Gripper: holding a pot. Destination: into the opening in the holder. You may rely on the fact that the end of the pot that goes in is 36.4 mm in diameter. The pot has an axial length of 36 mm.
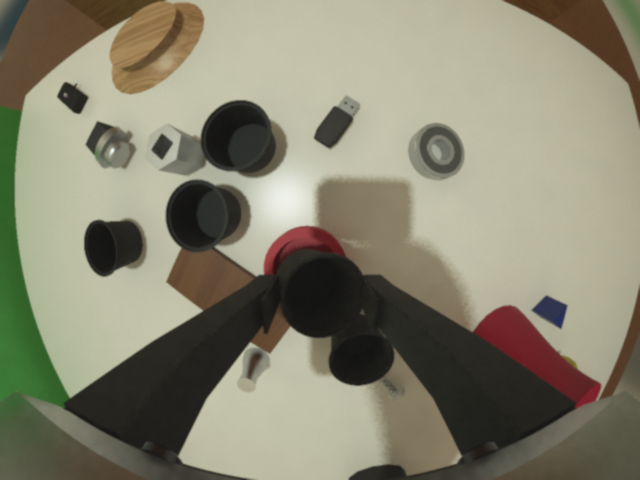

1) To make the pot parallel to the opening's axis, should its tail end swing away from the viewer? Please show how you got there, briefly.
Leading end at [305, 278]
30 mm back along its center line: [322, 294]
If it were straight, that would be at [302, 296]
The difference has a component of 4.4 px toward the viewer
At about 1.9 px/mm, that's 4.4 / 1.9 = 2.3 mm
Its tail end leans asin(2.3 / 30) = 4° that way, so its leading end points away from the viewer
Answer: yes
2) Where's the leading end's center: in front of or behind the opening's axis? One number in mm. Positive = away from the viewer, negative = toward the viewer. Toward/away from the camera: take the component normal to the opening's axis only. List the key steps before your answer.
Leading end at [305, 278], opening at [305, 270]
Gap along the axis ≈ 5.8 mm
Pushed straight in, it lands at [306, 276]
Its miss has a component of 5.0 px away from the viewer
Scale that way ≈ 1.54 px/mm
Offset = 5.0 / 1.54 = 3.2 mm
Answer: 3.2
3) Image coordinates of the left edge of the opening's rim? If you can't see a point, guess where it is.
[272, 264]
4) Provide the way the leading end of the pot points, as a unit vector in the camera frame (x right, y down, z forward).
[-0.32, -0.11, 0.94]
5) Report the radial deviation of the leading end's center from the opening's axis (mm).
3.5 mm
